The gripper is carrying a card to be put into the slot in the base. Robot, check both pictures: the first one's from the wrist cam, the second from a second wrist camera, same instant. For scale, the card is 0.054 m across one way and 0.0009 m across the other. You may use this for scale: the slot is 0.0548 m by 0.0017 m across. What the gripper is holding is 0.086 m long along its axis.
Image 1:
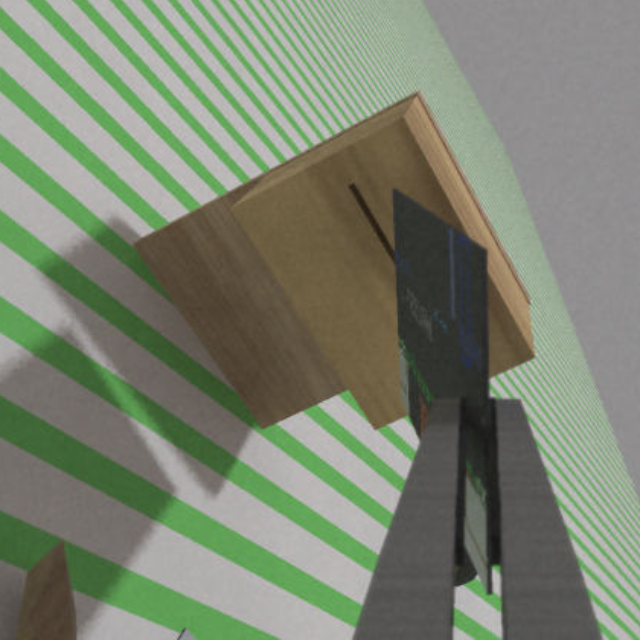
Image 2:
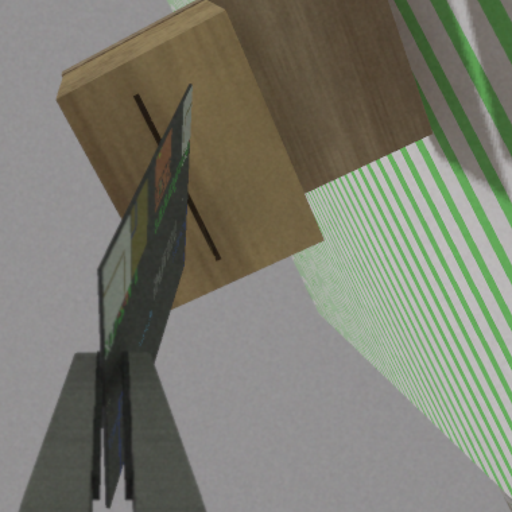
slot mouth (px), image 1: (405, 276)
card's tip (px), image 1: (398, 296)
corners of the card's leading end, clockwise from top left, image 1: (392, 193), (395, 193), (403, 392), (400, 392)
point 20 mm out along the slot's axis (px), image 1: (396, 307)
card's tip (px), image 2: (186, 180)
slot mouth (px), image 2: (179, 181)
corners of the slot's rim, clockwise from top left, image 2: (134, 98), (139, 95), (220, 257), (215, 259)
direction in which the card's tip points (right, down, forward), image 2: [0.25, -0.51, 0.82]
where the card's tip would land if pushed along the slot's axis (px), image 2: (184, 173)
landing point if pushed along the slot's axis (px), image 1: (401, 285)
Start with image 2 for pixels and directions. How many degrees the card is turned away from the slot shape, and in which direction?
27° clockwise
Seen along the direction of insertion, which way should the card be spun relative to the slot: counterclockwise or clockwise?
It should be spun counterclockwise.
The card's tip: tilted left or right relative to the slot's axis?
right
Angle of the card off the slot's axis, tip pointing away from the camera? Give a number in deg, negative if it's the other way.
-3
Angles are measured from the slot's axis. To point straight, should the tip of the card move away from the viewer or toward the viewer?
away
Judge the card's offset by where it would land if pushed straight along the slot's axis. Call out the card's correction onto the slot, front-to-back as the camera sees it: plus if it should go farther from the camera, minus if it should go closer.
+2 mm
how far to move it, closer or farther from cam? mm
farther, 2 mm
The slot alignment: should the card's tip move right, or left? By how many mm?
left, 2 mm
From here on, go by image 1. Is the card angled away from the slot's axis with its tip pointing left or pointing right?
left
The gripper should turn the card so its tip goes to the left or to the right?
So the tip goes to the right.
